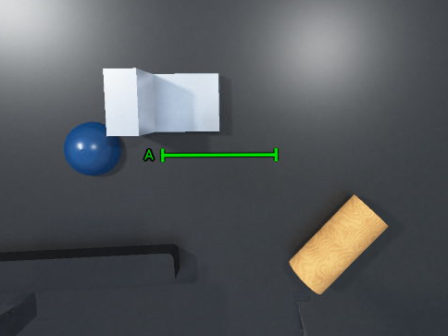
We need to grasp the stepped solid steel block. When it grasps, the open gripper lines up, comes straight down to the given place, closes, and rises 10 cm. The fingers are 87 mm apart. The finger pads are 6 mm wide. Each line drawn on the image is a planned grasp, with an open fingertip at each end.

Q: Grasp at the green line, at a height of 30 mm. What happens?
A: The fingers miss it, and close on air.
